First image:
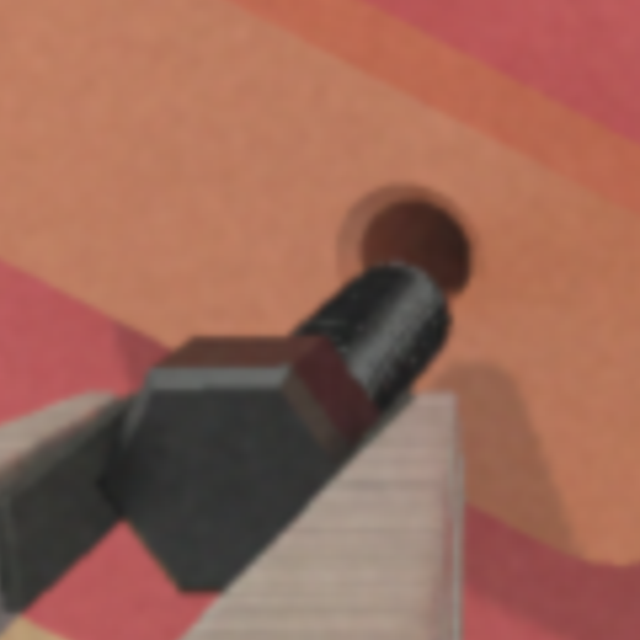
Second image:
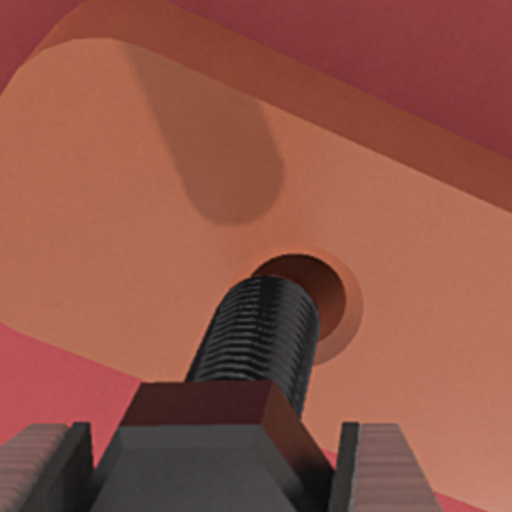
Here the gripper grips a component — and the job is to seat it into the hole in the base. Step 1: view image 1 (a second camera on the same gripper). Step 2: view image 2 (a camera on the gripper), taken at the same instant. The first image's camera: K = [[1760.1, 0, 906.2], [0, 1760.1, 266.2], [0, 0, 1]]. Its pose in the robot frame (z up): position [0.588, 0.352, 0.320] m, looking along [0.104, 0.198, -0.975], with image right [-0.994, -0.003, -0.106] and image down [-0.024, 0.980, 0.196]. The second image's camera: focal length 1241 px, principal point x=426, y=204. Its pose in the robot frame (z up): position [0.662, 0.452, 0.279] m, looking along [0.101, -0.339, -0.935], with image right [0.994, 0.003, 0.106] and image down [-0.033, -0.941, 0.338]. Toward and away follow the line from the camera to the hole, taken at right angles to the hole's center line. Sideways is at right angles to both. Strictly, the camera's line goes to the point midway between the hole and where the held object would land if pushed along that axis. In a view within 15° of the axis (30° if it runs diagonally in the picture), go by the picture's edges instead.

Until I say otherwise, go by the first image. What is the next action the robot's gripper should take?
Swing the component's tail end 6.1 degrees toward the top of the picture and 3.6 degrees further from the camera, pivoting on its tip. Move the component 4.5 mm toward the top of the picture and 0.9 mm further from the camera. Then slide it straight in.
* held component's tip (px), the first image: x=396, y=316
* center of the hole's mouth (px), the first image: x=409, y=260
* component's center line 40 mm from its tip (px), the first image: x=256, y=459
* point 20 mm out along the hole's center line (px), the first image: x=330, y=300
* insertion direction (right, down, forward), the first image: [0.11, -0.20, 0.97]
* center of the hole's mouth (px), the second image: x=294, y=307
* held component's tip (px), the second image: x=268, y=321
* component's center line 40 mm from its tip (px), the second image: x=207, y=504
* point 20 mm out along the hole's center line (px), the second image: x=296, y=385
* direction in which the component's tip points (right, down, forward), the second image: [0.00, -0.28, 0.96]
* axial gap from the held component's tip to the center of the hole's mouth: 11.3 mm
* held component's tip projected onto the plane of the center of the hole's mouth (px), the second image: x=269, y=282
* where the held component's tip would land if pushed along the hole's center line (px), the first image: x=437, y=293
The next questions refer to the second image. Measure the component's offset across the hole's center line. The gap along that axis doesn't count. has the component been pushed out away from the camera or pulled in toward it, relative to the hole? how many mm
pulled in toward the camera, 3.4 mm
